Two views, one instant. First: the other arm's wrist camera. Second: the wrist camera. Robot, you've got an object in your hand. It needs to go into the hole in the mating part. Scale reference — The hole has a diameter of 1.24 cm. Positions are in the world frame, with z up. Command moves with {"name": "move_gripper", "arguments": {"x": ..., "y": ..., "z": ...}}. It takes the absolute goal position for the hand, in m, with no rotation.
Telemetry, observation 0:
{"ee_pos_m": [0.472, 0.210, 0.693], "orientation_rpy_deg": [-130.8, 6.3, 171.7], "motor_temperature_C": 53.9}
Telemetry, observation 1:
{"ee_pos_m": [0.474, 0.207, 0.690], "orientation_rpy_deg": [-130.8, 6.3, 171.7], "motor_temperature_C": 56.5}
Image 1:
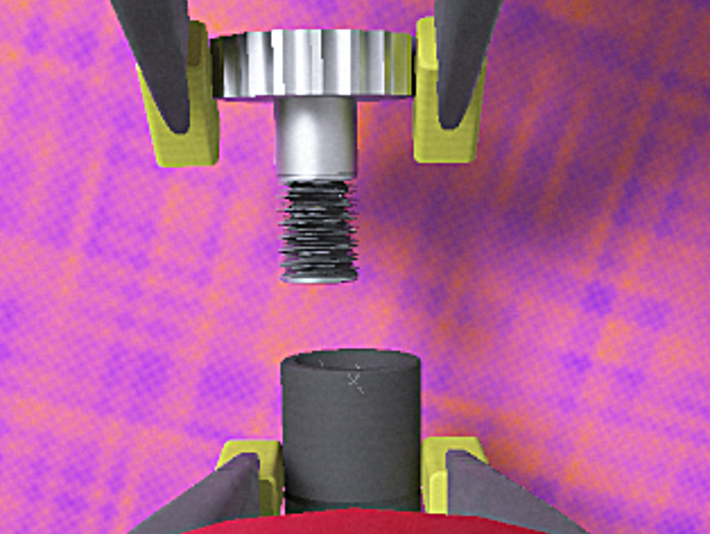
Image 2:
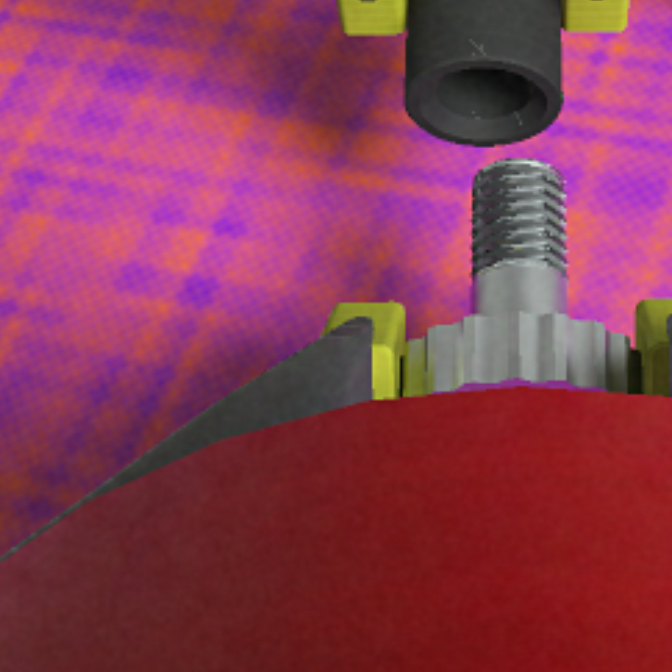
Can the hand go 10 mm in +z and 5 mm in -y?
{"name": "move_gripper", "arguments": {"x": 0.474, "y": 0.202, "z": 0.700}}
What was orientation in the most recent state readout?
[-130.8, 6.3, 171.7]
